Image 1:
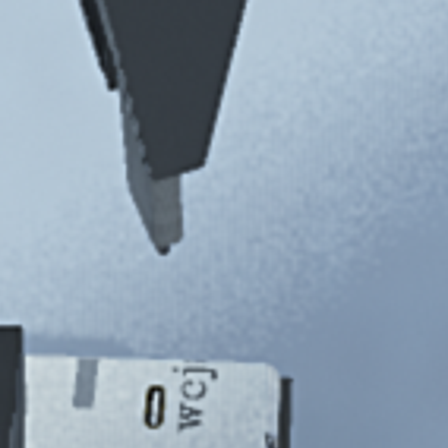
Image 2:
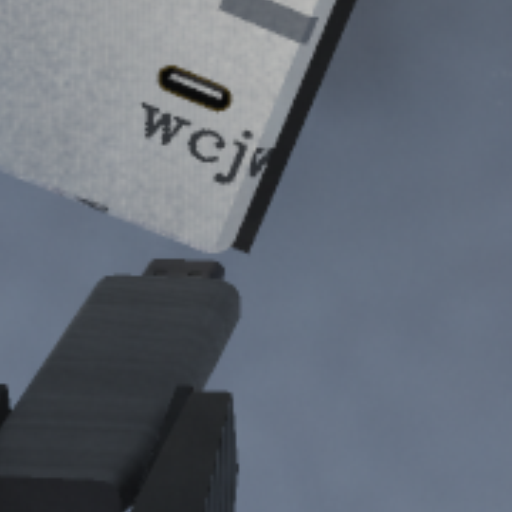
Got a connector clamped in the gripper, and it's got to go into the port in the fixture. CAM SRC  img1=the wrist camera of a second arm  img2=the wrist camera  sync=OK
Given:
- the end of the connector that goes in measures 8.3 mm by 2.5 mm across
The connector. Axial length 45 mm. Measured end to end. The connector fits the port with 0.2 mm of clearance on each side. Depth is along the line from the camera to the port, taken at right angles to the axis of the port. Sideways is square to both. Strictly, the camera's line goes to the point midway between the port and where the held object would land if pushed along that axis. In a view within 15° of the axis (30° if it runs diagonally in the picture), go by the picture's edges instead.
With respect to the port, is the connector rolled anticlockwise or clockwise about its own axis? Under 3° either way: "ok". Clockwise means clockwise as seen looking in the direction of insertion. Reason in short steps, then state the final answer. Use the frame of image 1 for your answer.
Across its leading end, its midline runs from (150,239) to (164,234)
Matched to the port, that would run from (149,236) to (164,237)
So it's rolled about 24° anticlockwise
=> Anticlockwise
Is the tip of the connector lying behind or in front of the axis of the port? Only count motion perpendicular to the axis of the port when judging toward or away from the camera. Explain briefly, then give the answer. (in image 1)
Image 1: leading end at (157,236), port at (154,406)
Image 2: leading end at (187,269), port at (194,88)
Let g be the gap along the axis, d the offset away from image 1's camera, and s the offset to the right in image 1
s ≈ 2.2 mm
In image 1 it looks 27.8 mm out along the axis: 0.55 g + 0.84 d = 27.8
In image 2 it looks 8.1 mm across the axis (right is positive): 0.98 d + 0.22 s = 8.1
Solving: g = 38.7 mm, d = 7.8 mm
=> Behind
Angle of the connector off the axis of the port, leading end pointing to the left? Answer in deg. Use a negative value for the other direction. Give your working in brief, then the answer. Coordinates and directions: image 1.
Leading end at (157,236)
10 mm back along its center line: (154,201)
If it were straight, that would be at (155,198)
The difference has a component of 0.7 px to the left
At about 6.19 px/mm, that's 0.7 / 6.19 = 0.1 mm
Its rear end leans asin(0.1 / 10) = 1° that way, so its leading end points to the right
=> -1
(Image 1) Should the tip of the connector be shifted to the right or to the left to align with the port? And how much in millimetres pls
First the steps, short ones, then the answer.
Leading end at (157,236), port at (154,406)
Gap along the axis ≈ 38.9 mm
Pushed straight in, it lands at (164,369)
Its miss has a component of 12.1 px to the right
Scale that way ≈ 5.57 px/mm
Offset = 12.1 / 5.57 = 2.2 mm
=> 2.2 mm left
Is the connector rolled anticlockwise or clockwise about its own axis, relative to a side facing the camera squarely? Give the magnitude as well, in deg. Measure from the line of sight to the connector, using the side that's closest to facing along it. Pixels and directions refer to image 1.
16° anticlockwise
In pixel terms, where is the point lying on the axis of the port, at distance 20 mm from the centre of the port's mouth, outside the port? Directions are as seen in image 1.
(150,341)
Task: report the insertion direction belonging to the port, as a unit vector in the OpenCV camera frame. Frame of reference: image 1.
[-0.02, 0.66, 0.75]
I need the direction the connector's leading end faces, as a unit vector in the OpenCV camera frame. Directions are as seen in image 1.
[-0.01, 0.62, 0.78]
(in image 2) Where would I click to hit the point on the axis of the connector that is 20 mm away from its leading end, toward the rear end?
(133,360)
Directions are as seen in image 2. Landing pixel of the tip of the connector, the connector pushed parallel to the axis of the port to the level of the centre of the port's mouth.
(252,121)
